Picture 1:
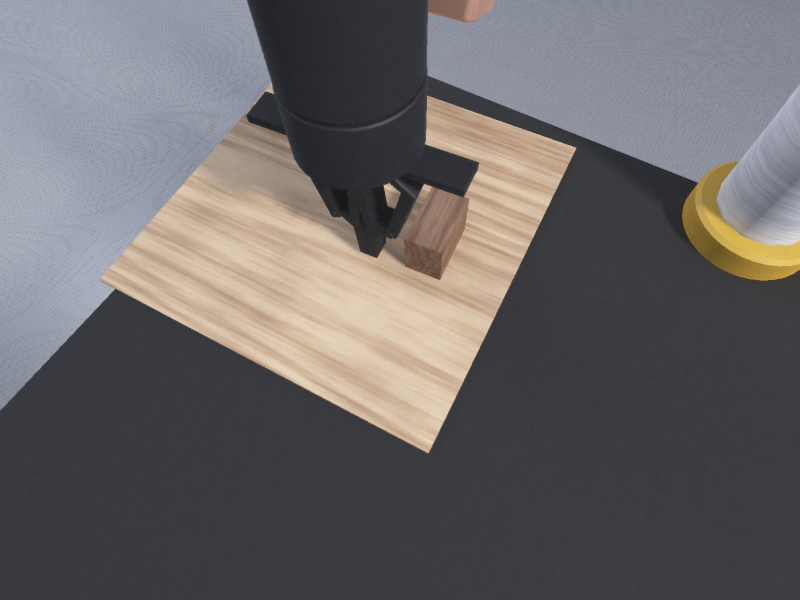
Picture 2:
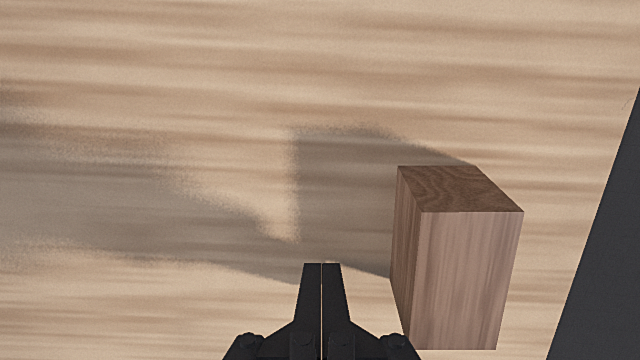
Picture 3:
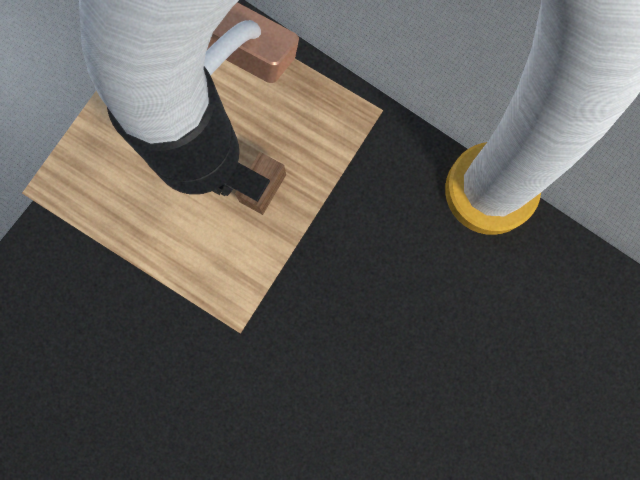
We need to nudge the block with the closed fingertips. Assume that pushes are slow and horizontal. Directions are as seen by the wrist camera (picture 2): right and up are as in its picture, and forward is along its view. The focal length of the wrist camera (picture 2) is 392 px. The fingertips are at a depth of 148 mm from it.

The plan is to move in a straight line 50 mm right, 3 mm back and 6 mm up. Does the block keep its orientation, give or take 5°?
No.

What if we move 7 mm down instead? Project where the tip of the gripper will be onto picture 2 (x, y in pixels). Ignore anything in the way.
(321, 299)

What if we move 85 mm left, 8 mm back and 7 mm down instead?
(83, 306)

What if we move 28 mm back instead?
(322, 303)
